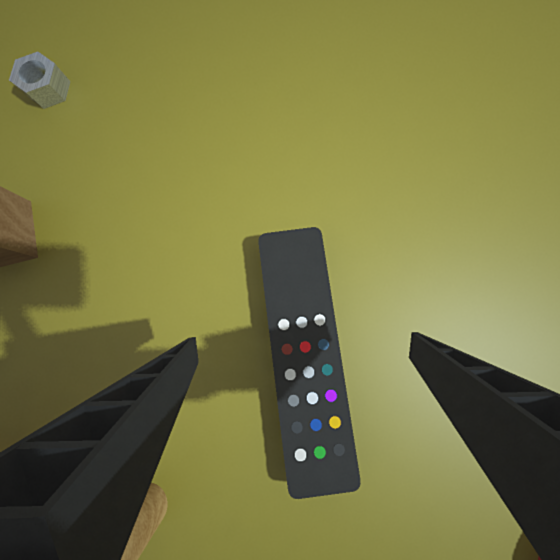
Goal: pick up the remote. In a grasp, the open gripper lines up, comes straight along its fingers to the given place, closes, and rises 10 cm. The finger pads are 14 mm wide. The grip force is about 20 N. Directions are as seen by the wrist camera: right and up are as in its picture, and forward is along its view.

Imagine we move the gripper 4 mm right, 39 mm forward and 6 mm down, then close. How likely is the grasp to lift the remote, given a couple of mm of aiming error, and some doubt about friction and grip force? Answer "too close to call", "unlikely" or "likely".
unlikely
